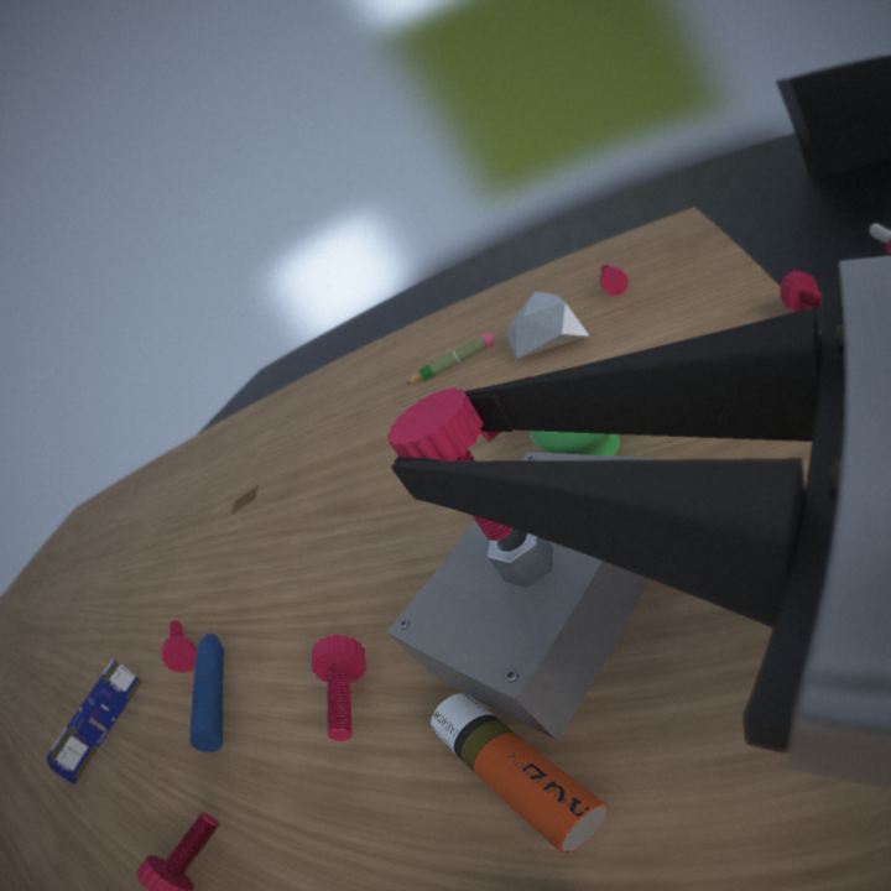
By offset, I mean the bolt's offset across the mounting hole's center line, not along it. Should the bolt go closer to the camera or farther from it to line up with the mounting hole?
Farther
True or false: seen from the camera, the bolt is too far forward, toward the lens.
True
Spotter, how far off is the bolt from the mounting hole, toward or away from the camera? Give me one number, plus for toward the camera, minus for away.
+2.5 mm
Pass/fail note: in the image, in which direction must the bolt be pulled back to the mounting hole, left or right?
Right
